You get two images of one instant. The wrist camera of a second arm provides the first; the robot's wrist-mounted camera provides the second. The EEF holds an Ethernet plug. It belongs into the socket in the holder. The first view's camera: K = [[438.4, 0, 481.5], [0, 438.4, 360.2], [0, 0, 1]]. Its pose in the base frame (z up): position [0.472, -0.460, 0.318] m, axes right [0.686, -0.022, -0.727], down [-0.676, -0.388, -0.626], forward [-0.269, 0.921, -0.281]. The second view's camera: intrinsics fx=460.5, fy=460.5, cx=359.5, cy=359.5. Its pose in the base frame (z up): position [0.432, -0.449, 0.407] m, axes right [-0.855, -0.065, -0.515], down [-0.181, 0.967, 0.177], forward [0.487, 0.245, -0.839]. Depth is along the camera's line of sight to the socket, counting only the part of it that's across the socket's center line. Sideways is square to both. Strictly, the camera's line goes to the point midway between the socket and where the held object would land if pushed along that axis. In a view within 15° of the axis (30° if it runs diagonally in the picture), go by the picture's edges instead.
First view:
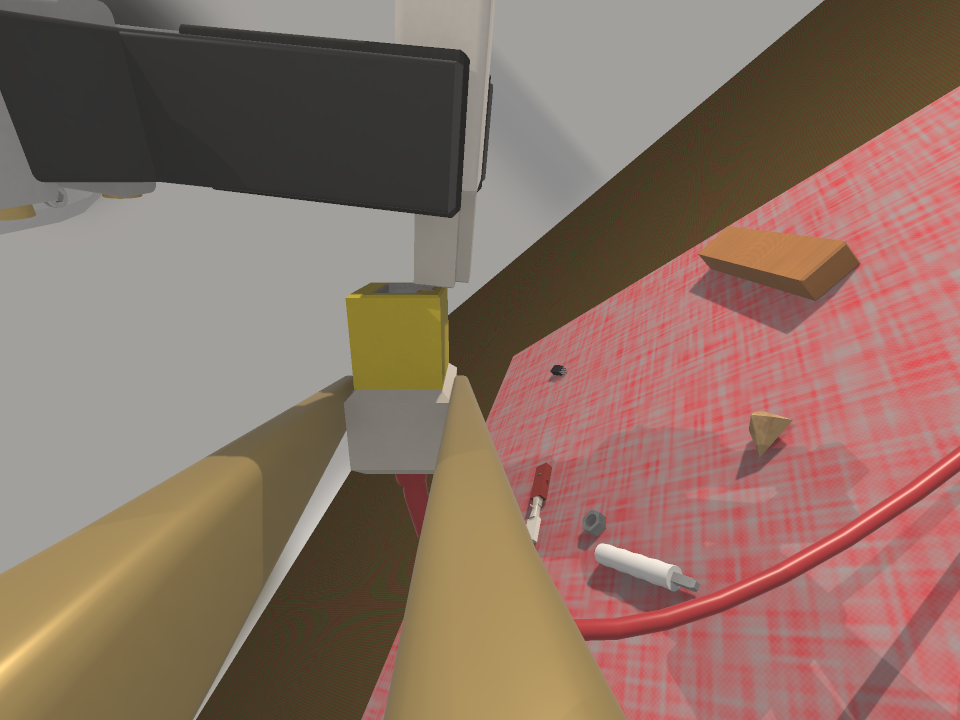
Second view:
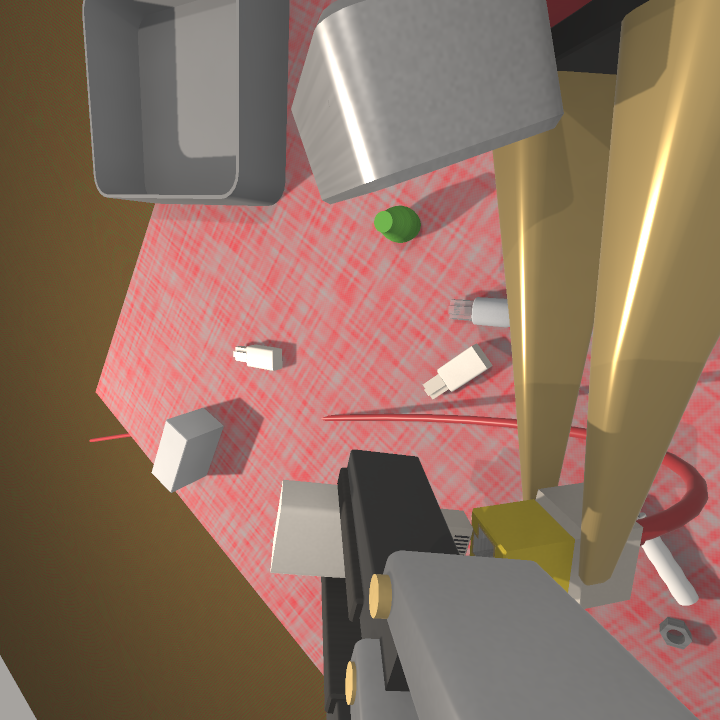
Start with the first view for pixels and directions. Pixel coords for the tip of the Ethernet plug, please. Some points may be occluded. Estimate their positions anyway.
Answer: (438, 275)
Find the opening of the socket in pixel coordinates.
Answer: (401, 288)
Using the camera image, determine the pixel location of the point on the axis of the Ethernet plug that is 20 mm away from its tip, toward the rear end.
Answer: (443, 149)
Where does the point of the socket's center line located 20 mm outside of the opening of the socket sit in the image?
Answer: (394, 164)
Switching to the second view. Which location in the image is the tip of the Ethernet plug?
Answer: (462, 540)
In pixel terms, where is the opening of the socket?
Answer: (484, 559)
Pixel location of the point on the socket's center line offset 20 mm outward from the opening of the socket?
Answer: (397, 574)
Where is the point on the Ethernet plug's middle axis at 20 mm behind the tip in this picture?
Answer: (379, 533)
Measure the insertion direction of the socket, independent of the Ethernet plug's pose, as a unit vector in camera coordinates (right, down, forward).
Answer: [0.98, -0.08, 0.20]
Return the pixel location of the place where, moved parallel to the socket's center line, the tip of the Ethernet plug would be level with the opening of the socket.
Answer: (471, 539)
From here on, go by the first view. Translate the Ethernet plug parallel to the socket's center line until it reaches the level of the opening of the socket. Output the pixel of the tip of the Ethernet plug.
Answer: (438, 288)
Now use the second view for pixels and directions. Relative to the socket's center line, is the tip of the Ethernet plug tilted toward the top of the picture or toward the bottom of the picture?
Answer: Down
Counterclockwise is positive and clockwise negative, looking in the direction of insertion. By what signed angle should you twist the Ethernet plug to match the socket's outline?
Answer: +2°
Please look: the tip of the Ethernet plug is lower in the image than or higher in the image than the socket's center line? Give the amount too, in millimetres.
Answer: 4.5 mm higher
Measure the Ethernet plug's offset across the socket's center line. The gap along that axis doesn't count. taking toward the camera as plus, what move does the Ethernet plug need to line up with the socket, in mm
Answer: +4.9 mm
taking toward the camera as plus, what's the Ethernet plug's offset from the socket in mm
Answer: -4.9 mm
